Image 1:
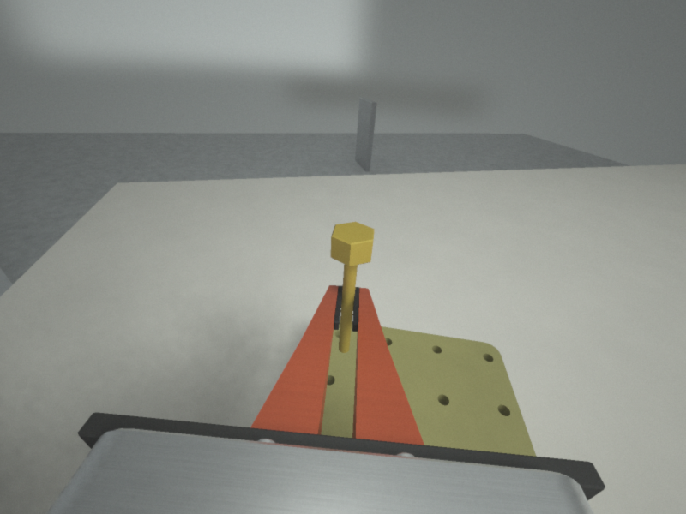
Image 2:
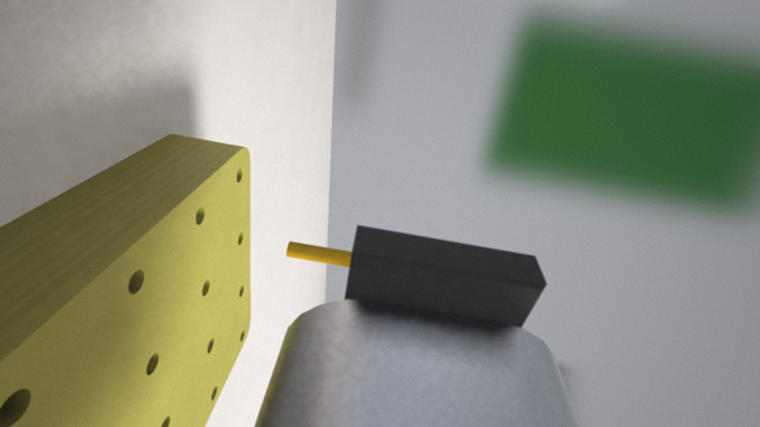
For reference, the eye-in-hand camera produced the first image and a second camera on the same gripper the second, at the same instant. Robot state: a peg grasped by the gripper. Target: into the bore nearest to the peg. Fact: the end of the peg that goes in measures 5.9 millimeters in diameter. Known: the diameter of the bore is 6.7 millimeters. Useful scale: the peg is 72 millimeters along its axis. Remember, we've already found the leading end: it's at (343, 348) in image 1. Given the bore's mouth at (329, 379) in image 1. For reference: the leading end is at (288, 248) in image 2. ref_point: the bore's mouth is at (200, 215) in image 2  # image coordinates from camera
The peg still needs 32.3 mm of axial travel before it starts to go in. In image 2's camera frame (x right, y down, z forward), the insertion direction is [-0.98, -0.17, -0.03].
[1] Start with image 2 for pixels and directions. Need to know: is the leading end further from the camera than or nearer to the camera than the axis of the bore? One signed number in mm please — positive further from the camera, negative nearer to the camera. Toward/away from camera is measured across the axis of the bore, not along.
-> 4
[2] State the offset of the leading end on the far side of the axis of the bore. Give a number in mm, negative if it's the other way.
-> 4
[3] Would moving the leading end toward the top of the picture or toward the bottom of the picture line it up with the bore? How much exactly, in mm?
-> up, 6 mm
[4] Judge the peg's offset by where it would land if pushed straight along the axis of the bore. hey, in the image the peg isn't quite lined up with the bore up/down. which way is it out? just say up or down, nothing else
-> down
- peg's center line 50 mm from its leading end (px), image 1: (349, 275)
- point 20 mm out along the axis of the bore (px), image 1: (330, 359)
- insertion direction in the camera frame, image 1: [-0.05, 0.83, 0.56]
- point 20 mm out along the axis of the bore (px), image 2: (256, 225)
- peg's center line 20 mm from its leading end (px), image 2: (342, 258)
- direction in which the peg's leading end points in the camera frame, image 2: [-0.98, -0.17, -0.03]
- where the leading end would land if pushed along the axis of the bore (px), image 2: (200, 233)
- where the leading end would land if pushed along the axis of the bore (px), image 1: (341, 383)
